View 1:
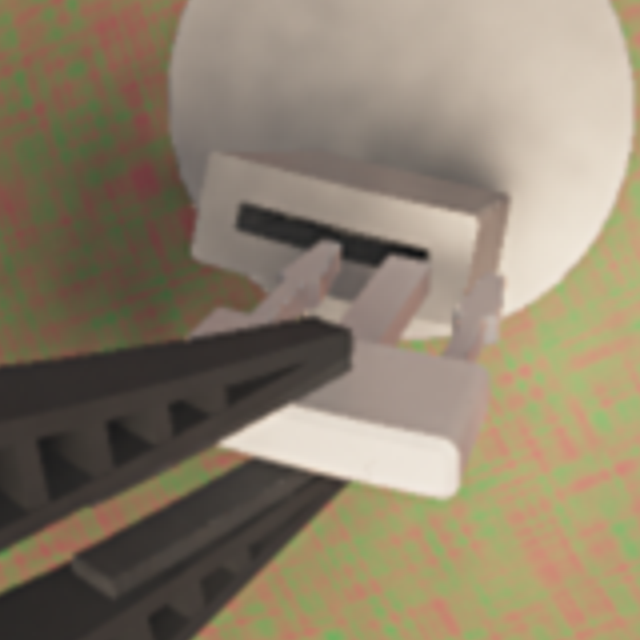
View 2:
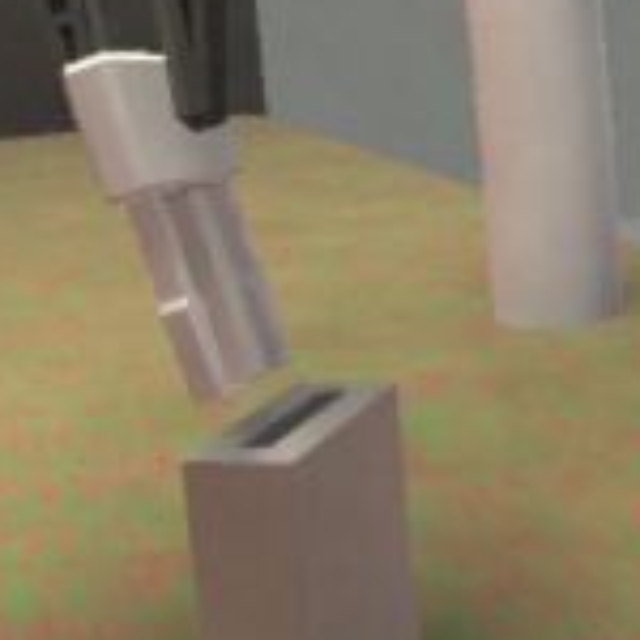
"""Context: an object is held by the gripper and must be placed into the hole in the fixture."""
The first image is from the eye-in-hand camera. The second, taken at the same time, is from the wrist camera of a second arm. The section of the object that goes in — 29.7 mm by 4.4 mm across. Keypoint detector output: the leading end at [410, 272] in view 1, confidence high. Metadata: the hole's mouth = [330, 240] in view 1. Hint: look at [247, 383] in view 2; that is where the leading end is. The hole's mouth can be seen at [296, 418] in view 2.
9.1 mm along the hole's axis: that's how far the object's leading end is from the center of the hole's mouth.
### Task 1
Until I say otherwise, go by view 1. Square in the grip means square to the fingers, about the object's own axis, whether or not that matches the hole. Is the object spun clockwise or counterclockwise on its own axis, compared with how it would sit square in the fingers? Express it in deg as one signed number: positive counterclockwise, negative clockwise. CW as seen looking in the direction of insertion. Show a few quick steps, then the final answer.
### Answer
Across its leading end, its midline runs from [320, 254] to [505, 289]
Square in the fingers, that would run from [320, 260] to [505, 282]
So it's rolled about 4° clockwise
Answer: -4
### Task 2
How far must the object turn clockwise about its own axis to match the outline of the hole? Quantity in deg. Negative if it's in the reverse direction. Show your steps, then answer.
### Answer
Across its leading end, its midline runs from [320, 254] to [505, 289]
Matched to the hole, that would run from [320, 248] to [504, 294]
So it's rolled about 4° counterclockwise
Answer: +4
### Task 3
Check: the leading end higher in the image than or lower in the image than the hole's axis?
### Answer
lower
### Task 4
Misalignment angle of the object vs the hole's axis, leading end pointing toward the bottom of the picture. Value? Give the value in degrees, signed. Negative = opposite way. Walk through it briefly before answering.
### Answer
Leading end at [410, 272]
30 mm back along its center line: [343, 367]
If it were straight, that would be at [367, 304]
The difference has a component of 68.0 px toward the bottom of the picture
At about 8.47 px/mm, that's 68.0 / 8.47 = 8.0 mm
Its rear end leans asin(8.0 / 30) = 15° that way, so its leading end points toward the top of the picture
Answer: -15
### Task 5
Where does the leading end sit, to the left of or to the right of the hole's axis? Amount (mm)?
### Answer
13.7 mm right
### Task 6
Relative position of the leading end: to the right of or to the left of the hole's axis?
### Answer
right
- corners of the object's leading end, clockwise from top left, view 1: [320, 240], [506, 275], [504, 303], [320, 268]
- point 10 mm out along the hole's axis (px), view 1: [313, 246]
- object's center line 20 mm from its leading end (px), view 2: [200, 247]
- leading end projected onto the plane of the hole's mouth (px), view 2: [253, 446]
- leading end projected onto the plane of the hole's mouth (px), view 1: [420, 265]
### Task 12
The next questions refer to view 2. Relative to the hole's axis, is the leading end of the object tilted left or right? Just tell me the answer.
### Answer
right
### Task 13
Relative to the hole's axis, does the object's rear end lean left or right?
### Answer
left
